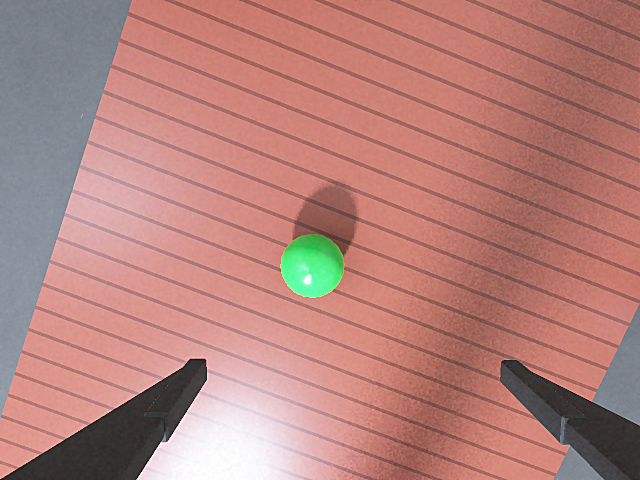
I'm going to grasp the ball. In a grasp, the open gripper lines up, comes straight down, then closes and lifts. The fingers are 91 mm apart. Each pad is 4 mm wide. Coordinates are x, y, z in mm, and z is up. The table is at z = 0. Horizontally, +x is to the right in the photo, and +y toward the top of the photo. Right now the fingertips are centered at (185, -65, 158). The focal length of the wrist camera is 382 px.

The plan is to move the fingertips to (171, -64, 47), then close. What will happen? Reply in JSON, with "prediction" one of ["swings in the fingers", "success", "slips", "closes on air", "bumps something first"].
{"prediction": "closes on air"}

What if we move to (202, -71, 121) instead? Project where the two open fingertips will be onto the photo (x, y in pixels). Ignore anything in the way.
(275, 342) and (497, 343)

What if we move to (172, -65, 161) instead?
(162, 374) and (462, 375)
